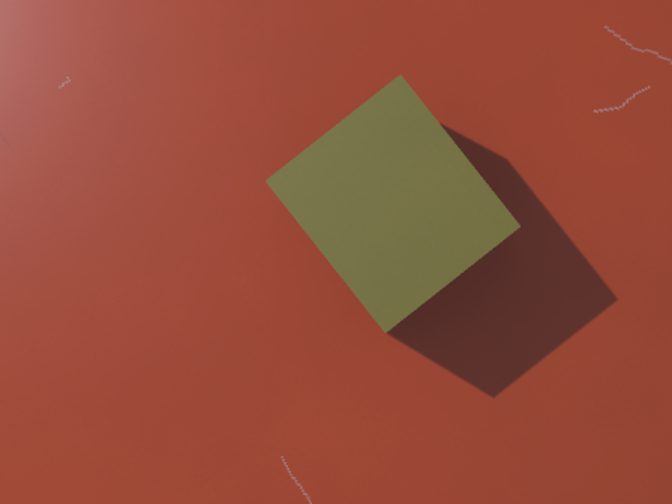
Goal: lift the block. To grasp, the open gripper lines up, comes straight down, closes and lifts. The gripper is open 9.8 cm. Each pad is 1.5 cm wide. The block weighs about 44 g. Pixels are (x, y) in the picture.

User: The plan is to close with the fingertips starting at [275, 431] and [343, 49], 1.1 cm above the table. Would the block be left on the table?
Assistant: Yes.
